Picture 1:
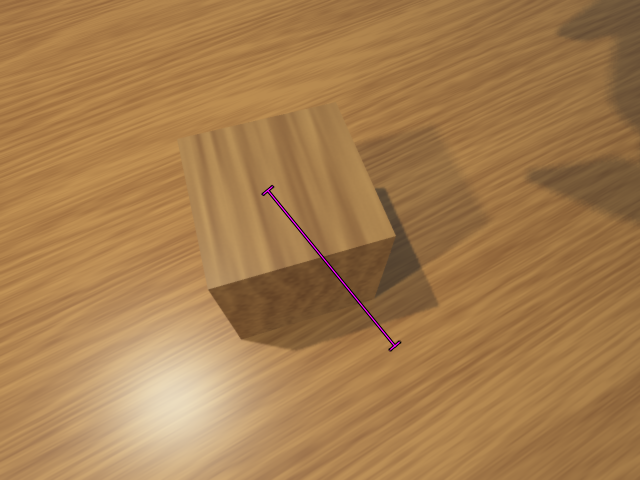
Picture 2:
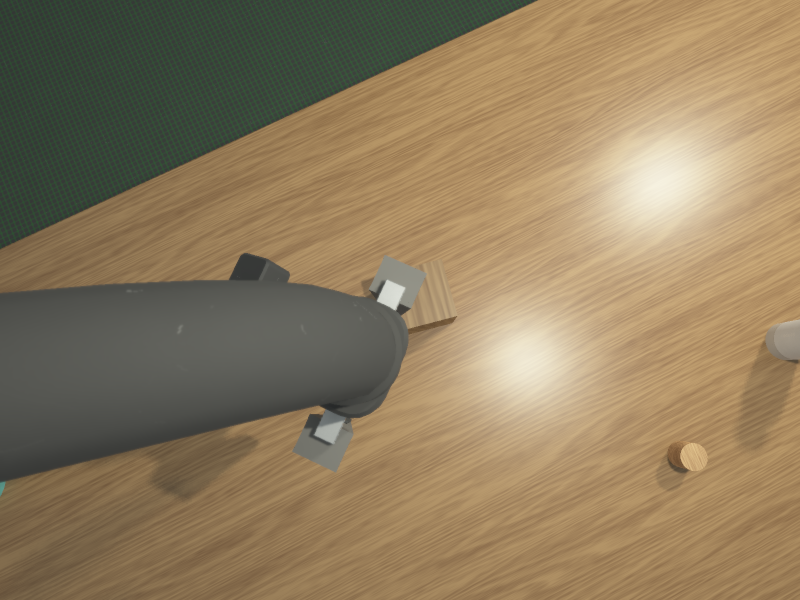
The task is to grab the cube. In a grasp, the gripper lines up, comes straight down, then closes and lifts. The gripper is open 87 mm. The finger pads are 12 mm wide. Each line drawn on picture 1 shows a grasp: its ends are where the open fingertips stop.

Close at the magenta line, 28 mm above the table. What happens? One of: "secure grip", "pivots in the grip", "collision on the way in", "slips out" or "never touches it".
collision on the way in

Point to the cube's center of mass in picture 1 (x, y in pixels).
[285, 227]
